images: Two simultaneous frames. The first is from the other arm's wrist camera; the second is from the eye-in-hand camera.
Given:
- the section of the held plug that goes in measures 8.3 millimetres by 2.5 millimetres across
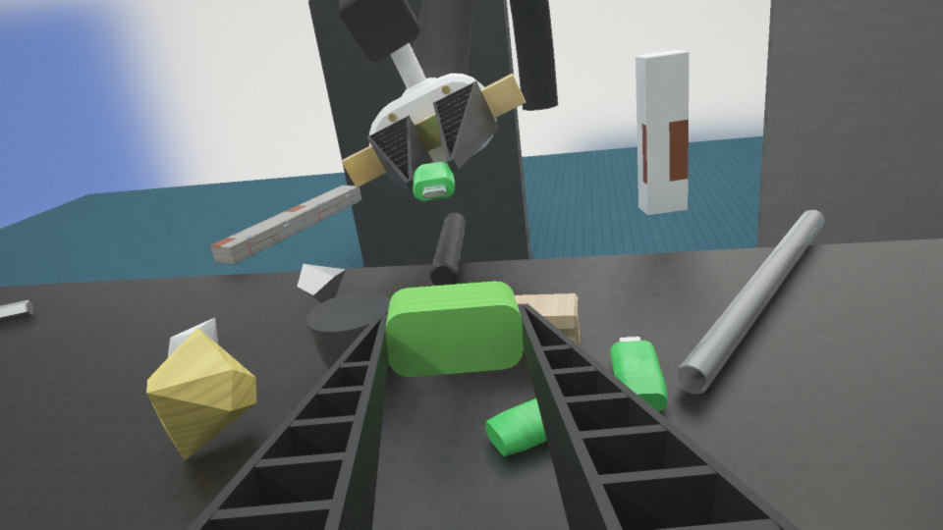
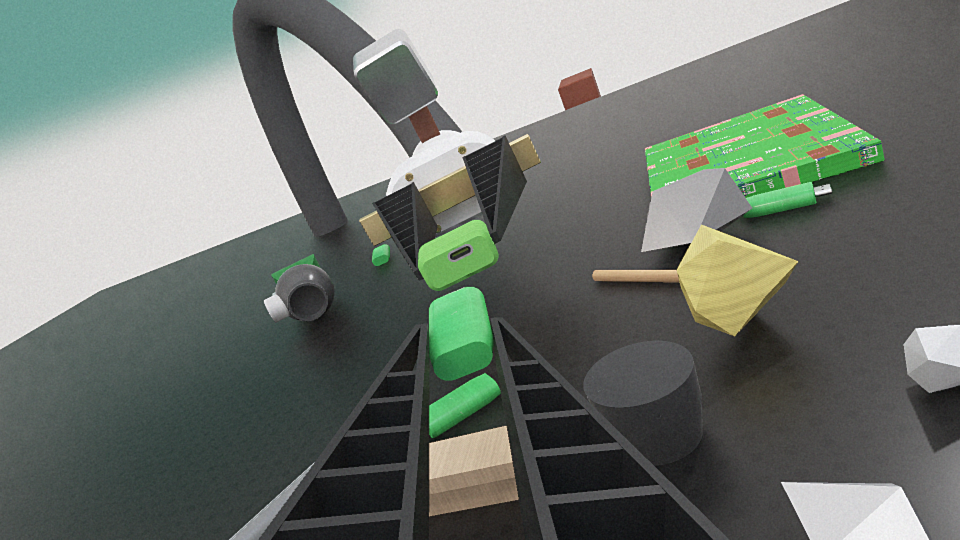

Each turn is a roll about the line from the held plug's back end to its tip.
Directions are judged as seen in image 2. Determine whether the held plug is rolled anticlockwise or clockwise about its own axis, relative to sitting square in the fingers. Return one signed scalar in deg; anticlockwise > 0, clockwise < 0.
18

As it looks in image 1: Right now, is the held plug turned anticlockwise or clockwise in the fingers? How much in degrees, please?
clockwise, 18°
